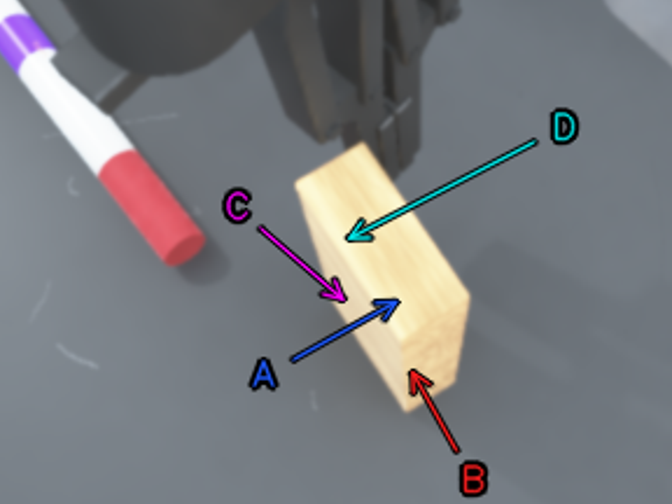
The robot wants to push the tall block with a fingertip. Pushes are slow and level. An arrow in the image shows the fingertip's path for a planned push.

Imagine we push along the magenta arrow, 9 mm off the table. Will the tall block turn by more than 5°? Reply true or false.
false
